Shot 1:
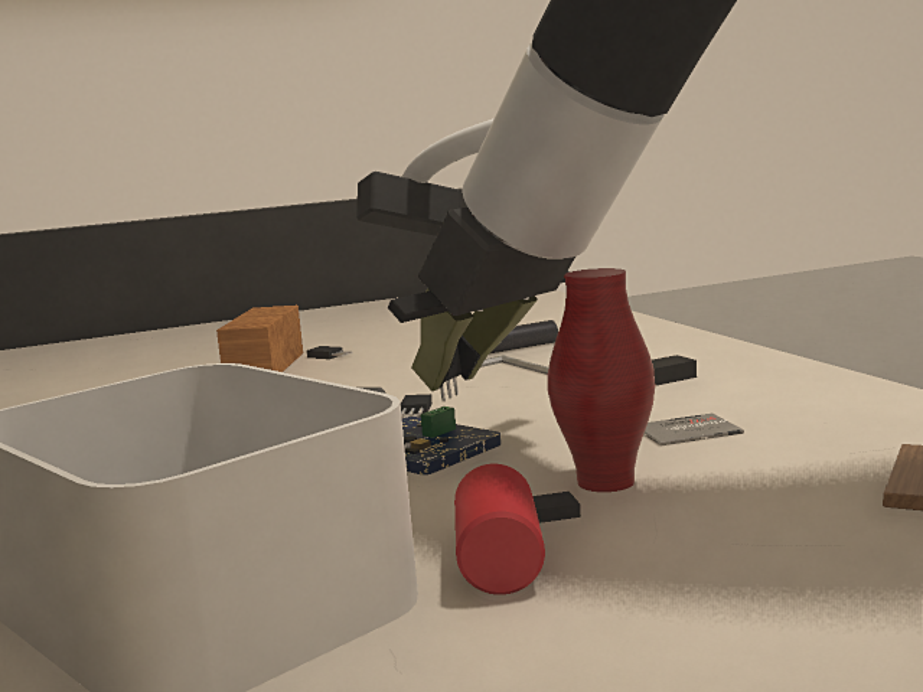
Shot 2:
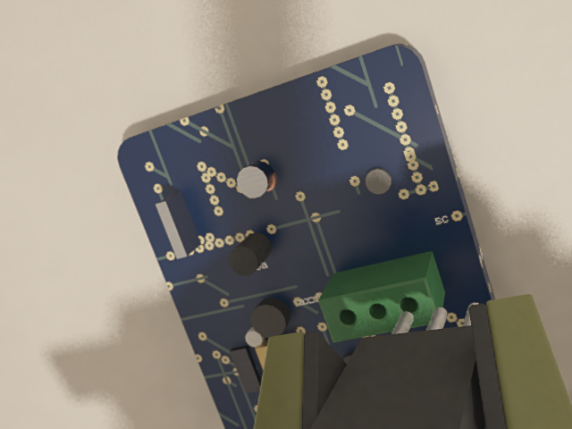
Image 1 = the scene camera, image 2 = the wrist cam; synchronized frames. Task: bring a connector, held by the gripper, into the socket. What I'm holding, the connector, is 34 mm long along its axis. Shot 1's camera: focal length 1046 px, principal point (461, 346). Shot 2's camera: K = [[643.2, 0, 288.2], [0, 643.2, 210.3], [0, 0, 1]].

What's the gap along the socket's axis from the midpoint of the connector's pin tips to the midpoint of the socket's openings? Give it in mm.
4.5 mm
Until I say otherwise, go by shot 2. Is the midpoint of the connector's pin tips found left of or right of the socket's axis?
Right
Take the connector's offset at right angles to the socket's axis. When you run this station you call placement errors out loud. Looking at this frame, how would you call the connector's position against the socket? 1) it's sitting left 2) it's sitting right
2
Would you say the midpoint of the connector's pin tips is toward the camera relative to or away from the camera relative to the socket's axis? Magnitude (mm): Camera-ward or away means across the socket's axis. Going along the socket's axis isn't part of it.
5.0 mm toward
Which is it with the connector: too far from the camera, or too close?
Too close to the camera, 5.0 mm.
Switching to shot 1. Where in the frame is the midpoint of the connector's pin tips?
(450, 397)
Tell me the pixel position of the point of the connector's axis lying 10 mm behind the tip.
(447, 380)
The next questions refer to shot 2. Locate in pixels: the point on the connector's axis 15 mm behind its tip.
(420, 367)
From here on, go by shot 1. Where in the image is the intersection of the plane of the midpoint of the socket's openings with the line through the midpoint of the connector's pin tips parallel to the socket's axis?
(451, 406)
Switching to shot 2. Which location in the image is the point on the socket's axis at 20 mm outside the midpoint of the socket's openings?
(352, 379)
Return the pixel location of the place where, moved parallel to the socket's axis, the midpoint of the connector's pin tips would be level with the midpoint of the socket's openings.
(442, 300)
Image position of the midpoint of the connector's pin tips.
(440, 313)
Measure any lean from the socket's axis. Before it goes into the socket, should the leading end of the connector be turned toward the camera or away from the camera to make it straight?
away
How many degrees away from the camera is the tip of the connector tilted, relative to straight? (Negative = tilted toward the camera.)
-3°
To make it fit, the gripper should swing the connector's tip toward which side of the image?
Left
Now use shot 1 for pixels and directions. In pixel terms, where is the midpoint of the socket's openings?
(437, 410)
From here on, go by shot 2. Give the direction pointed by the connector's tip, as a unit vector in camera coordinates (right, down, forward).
[0.37, -0.31, 0.88]
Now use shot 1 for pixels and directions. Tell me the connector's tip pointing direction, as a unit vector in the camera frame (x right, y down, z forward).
[0.15, 0.95, 0.27]
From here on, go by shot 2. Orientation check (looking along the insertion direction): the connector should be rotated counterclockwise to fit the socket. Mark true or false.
True
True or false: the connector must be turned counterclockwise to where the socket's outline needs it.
True
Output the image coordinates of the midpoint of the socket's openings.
(377, 312)
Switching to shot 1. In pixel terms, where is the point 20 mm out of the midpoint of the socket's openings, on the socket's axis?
(434, 374)
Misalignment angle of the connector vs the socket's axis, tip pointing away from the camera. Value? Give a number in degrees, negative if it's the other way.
4
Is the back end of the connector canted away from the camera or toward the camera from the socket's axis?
Toward
